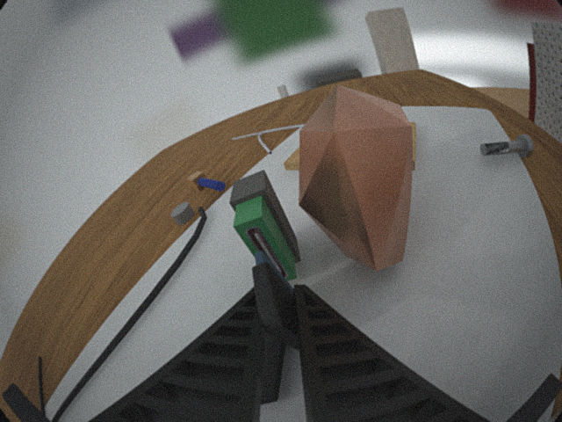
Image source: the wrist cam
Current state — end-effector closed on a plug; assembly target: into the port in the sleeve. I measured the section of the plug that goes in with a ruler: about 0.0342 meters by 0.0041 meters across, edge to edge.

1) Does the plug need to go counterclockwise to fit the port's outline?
No

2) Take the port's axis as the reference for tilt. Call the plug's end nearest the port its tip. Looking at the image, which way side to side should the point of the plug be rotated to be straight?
Right

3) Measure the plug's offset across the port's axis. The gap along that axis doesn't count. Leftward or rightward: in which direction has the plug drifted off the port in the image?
Rightward

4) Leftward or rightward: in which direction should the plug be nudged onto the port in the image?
Leftward

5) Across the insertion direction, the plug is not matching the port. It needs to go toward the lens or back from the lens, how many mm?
Toward the lens, 5.8 mm.

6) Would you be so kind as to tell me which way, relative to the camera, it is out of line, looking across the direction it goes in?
Away from the camera

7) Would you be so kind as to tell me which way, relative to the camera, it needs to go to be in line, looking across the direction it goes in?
Toward the camera

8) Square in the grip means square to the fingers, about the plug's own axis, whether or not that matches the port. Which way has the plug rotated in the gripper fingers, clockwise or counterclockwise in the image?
Counterclockwise

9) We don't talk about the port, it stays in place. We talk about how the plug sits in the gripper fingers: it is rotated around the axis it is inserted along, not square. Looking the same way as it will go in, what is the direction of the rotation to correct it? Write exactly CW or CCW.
CW

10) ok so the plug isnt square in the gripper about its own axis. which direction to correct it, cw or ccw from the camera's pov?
cw
